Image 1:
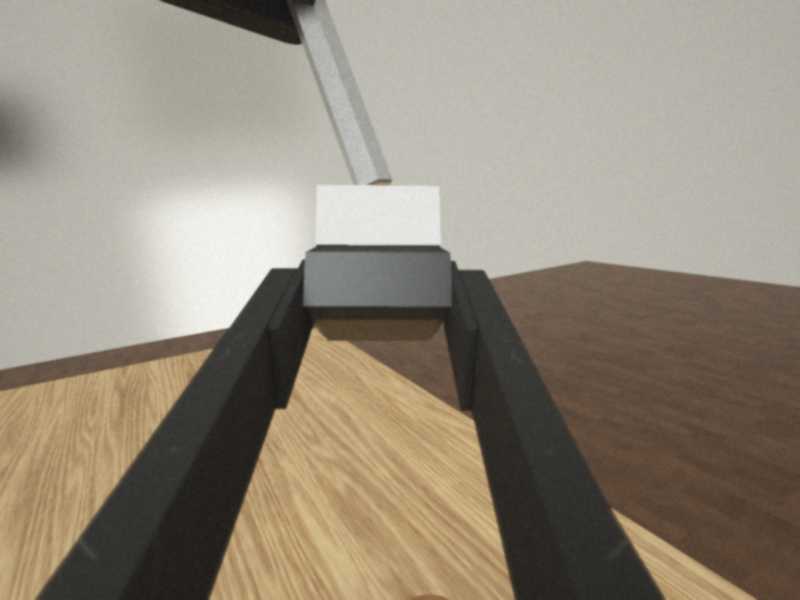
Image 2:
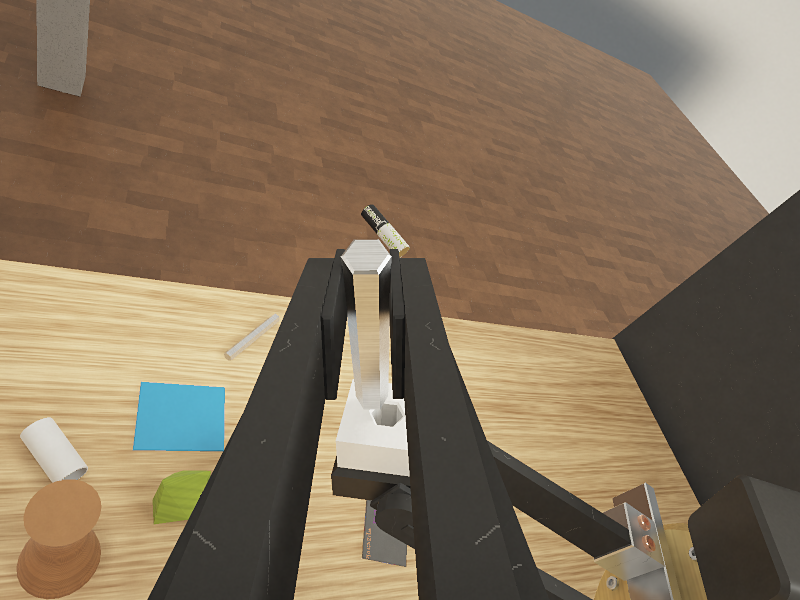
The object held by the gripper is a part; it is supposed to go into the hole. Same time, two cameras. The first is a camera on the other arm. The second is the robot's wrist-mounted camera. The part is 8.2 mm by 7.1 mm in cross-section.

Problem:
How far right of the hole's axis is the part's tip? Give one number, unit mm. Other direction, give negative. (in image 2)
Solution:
-4
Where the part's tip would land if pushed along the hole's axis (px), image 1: [375, 218]
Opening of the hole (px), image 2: [387, 413]
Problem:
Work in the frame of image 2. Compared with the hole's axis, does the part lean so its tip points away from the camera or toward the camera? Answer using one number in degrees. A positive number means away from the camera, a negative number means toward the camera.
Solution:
+20
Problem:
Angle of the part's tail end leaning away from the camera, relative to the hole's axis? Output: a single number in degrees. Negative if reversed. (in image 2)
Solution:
-20
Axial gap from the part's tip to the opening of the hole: 6 mm
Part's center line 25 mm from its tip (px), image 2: [370, 352]
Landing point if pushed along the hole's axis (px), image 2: [372, 413]
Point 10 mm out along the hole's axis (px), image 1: [378, 164]
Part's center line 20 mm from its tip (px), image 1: [344, 105]
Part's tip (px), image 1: [375, 190]
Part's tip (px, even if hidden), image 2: [372, 397]
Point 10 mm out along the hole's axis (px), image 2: [387, 387]
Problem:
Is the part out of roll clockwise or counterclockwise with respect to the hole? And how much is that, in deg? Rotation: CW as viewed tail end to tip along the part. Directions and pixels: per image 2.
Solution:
9 deg counterclockwise
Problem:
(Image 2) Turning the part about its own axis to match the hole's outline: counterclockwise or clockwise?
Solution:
Clockwise
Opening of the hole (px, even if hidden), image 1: [378, 211]
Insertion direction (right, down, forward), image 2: [-0.03, 0.78, 0.62]
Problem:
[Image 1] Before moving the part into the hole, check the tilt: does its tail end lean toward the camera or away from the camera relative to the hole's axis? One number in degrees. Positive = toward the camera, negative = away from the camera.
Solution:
+3
